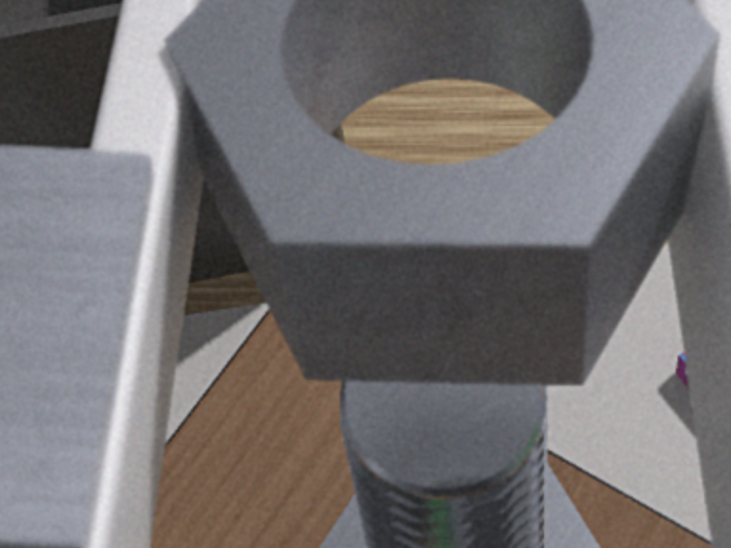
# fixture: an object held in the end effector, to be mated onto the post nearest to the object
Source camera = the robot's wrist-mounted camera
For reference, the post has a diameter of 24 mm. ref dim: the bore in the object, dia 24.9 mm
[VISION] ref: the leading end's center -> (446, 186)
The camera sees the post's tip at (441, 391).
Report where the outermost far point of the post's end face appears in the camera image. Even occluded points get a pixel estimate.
(434, 305)
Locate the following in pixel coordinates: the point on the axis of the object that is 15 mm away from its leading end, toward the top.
(438, 79)
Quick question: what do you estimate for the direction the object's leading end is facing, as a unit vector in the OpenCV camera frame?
[0.11, 0.71, 0.69]
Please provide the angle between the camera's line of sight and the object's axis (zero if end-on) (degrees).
35
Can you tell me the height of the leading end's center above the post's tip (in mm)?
40.2
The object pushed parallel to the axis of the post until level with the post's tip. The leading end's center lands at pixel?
(463, 398)
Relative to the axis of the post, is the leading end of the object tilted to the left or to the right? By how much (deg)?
0°
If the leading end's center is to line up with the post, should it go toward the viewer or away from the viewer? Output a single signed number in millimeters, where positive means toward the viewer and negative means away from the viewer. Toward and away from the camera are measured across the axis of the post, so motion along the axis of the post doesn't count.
-1.0
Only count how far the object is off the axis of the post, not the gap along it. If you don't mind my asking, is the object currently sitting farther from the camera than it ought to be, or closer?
closer
